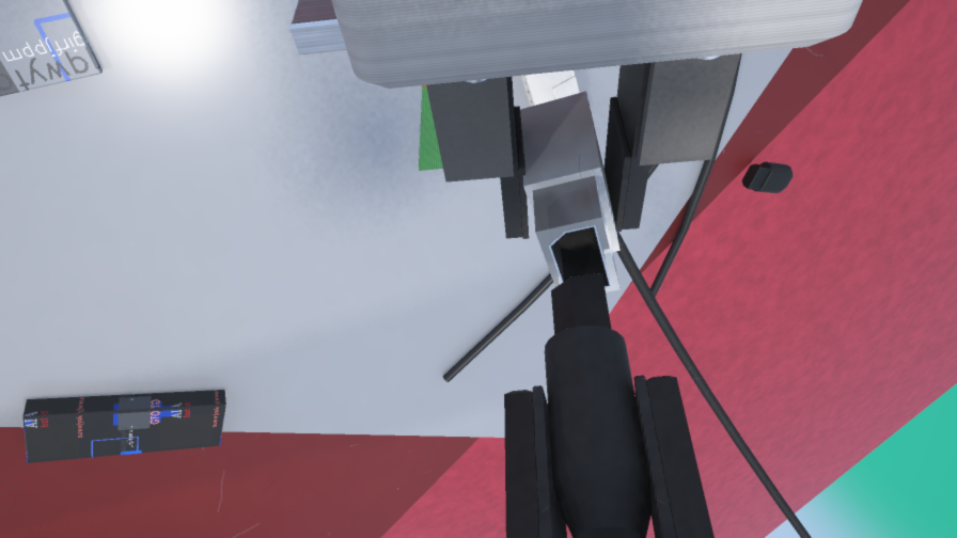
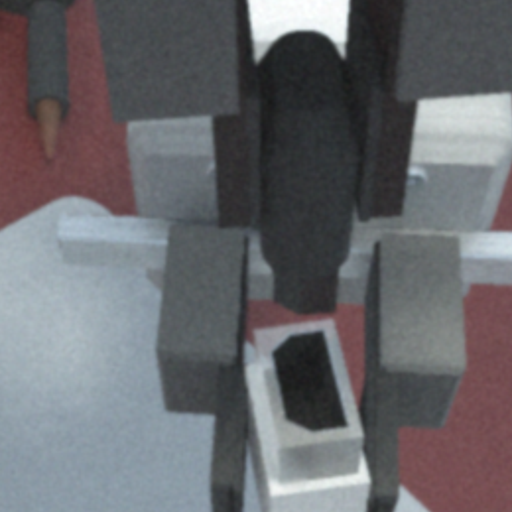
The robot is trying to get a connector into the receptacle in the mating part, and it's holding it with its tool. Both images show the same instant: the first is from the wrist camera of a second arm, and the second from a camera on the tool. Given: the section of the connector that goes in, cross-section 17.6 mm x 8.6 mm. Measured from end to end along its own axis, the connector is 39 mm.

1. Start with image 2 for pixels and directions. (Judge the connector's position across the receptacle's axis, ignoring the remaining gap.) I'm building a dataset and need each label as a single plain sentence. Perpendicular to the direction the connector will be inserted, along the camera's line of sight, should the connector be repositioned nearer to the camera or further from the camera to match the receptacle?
It should be repositioned nearer to the camera.

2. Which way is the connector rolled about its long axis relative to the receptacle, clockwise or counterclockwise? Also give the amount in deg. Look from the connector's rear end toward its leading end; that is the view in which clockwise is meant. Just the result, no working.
Clockwise, 6 degrees

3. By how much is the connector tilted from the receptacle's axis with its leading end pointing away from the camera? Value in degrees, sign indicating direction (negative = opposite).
0

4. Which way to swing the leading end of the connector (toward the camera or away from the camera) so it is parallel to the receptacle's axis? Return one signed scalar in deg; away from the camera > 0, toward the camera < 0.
0
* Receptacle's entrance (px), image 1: [579, 262]
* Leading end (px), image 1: [580, 308]
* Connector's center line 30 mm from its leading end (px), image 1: [601, 478]
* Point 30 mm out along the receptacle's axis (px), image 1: [596, 392]
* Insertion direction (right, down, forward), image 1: [0.03, -0.74, 0.67]
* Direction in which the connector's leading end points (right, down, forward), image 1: [0.03, -0.74, 0.67]
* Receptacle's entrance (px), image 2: [307, 381]
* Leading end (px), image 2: [299, 267]
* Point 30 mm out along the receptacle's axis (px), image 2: [312, 263]
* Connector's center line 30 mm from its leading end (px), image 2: [304, 122]
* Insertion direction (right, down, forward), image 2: [0.10, 0.60, 0.80]
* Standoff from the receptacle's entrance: 18.4 mm
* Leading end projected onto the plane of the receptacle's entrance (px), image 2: [297, 337]
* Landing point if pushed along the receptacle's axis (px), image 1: [571, 233]
